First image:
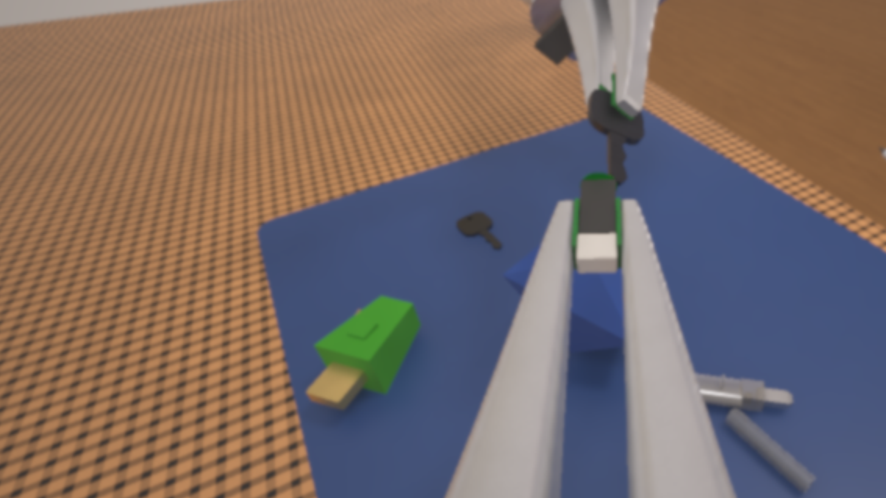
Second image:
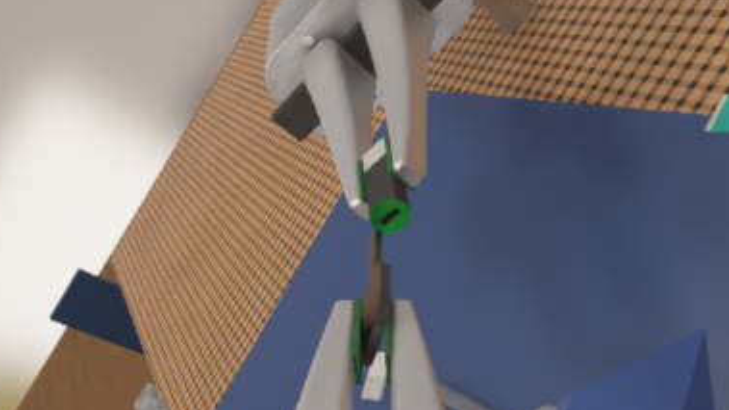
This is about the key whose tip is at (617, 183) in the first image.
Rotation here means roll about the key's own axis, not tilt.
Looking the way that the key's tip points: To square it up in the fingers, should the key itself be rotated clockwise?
No
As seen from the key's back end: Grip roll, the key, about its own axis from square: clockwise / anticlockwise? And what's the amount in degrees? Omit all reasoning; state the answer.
Clockwise, 17 degrees
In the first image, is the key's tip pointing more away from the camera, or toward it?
Toward
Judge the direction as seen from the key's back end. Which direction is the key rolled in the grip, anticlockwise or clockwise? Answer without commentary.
Clockwise
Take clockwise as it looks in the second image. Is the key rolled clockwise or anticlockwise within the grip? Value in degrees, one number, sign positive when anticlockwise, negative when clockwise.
-17
